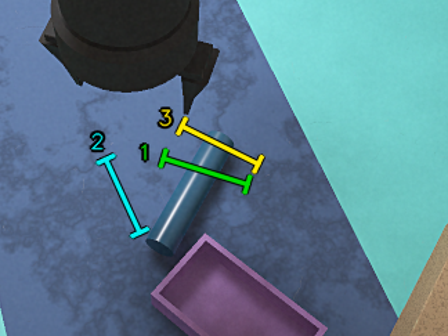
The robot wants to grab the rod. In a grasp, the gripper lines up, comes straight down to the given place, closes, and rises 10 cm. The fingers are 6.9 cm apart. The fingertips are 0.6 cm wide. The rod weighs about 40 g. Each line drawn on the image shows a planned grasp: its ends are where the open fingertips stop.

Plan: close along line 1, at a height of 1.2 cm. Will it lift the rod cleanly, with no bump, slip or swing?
Yes.
